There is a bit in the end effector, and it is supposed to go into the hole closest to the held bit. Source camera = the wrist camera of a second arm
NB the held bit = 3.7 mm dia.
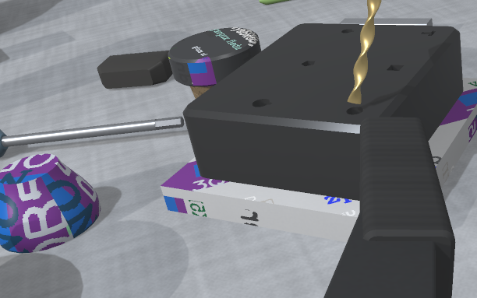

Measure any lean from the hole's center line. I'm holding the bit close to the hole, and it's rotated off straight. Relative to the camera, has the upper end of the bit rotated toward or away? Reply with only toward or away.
away
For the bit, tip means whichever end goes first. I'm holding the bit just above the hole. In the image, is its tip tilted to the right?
No
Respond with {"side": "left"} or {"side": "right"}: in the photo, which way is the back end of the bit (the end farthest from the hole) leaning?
{"side": "right"}
